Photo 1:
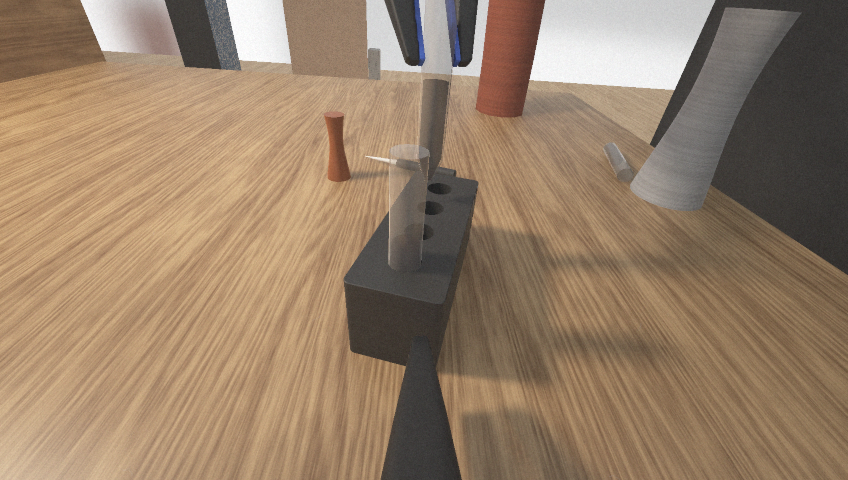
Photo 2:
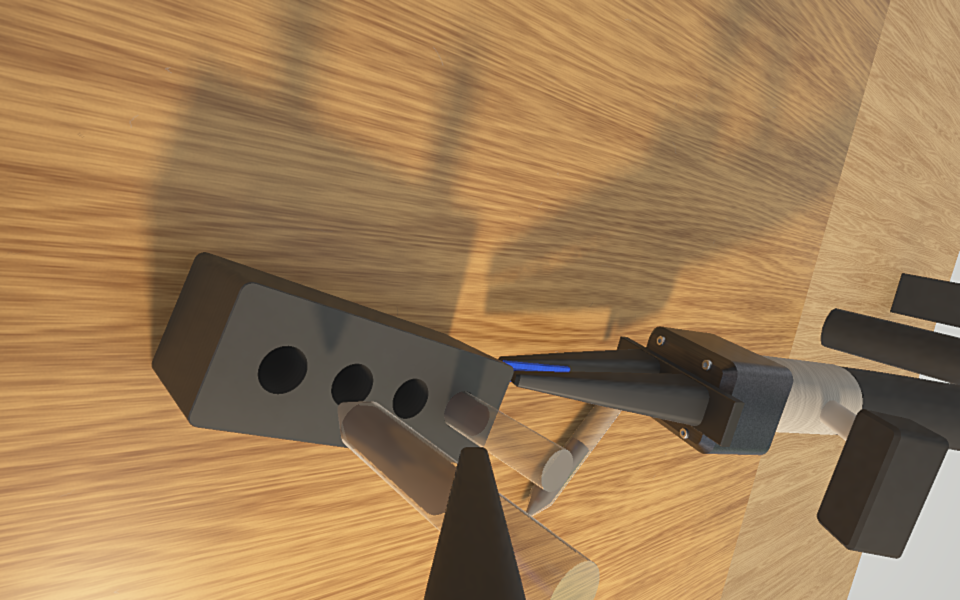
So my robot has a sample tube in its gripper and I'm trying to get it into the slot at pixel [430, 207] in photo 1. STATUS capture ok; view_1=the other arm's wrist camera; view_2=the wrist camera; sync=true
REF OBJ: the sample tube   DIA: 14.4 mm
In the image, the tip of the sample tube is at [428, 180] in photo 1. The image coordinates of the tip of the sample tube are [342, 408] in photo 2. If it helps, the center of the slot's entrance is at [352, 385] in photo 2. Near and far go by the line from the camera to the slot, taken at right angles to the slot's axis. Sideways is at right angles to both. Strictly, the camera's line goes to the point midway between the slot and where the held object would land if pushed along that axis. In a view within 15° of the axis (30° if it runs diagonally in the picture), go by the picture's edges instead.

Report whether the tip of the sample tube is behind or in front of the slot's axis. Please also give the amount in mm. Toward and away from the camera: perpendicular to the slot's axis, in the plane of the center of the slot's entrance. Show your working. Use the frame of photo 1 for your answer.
Photo 1: tip at [428, 180], slot at [430, 207]
Photo 2: tip at [342, 408], slot at [352, 385]
Let g be the gap along the axis, d the offset away from photo 1's camera, and s the offset to the right in photo 1
s ≈ -2.6 mm
In photo 1 it looks 14.9 mm out along the axis: 0.87 g + 0.5 d = 14.9
In photo 2 it looks 1.7 mm out along the axis: 0.59 g - 0.7 d - 0.41 s = 1.7
Solving: g = 11.9 mm, d = 9.1 mm
Answer: 9.1 mm behind
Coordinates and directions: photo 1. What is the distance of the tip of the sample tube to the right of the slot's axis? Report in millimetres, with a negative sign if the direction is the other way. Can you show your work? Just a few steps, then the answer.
Tip at [428, 180], slot at [430, 207]
Gap along the axis ≈ 12.0 mm
Pushed straight in, it lands at [426, 199]
Its miss has a component of 4.6 px to the left
Scale that way ≈ 1.76 px/mm
Offset = 4.6 / 1.76 = 2.6 mm
Answer: -2.6
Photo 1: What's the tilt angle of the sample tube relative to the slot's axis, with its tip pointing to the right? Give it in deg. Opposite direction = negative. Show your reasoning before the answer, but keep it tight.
Tip at [428, 180]
50 mm back along its center line: [435, 84]
If it were straight, that would be at [435, 84]
The difference has a component of 0.2 px to the right
At about 2.11 px/mm, that's 0.2 / 2.11 = 0.1 mm
Its tail end leans asin(0.1 / 50) = 0° that way
Answer: 0
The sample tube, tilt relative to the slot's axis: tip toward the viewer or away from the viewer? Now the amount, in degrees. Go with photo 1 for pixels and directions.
0°
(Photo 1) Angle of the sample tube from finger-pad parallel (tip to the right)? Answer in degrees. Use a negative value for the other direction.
0
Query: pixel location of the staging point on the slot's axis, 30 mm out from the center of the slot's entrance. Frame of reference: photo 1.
[434, 156]
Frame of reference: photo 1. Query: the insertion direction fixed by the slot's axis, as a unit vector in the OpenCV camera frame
[-0.06, 0.81, 0.58]
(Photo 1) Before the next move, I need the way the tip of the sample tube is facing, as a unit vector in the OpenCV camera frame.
[-0.07, 0.81, 0.58]
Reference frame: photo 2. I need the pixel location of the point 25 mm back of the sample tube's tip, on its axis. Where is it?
[385, 443]
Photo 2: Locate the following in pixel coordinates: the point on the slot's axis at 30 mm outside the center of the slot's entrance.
[402, 422]
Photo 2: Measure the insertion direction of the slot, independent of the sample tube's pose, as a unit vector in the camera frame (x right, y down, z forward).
[-0.63, -0.24, 0.73]
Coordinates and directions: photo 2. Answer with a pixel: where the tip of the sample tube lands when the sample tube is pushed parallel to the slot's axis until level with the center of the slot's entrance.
[325, 393]
